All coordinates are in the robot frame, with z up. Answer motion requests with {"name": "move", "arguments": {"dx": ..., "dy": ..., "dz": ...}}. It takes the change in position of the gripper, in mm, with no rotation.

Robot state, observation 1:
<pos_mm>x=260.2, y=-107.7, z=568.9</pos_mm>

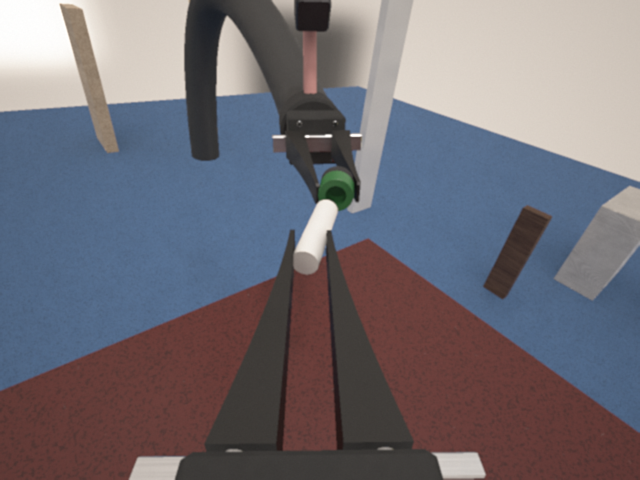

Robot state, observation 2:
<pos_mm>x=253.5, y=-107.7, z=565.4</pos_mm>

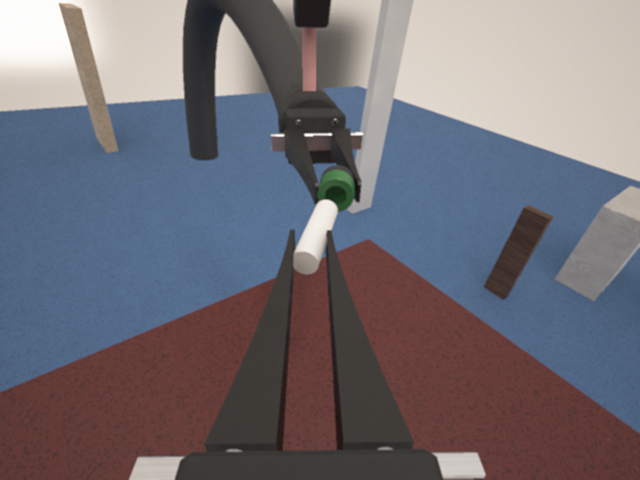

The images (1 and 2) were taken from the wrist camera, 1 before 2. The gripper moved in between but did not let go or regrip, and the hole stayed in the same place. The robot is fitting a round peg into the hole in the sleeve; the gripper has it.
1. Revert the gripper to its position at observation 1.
{"name": "move", "arguments": {"dx": 6.7, "dy": 0.0, "dz": 3.5}}
